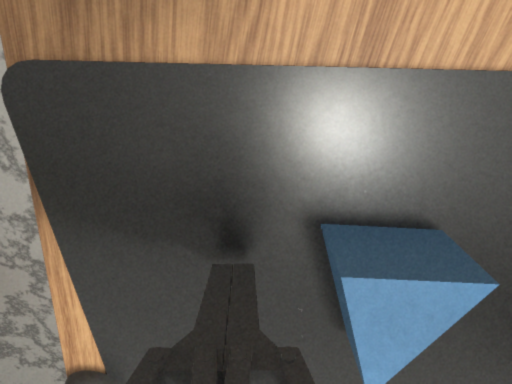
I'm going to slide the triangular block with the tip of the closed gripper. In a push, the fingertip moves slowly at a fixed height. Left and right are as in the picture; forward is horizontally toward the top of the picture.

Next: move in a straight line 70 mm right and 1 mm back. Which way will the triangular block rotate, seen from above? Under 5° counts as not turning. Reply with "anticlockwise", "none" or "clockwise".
clockwise

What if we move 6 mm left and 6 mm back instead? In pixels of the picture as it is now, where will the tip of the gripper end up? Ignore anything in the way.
(221, 281)

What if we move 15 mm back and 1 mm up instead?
(234, 296)
